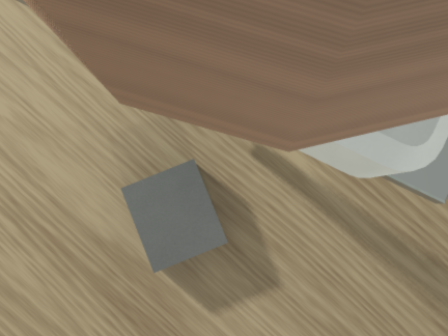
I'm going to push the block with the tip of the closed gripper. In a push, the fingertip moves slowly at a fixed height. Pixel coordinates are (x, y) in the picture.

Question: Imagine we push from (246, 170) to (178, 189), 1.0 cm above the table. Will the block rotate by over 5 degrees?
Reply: Yes.
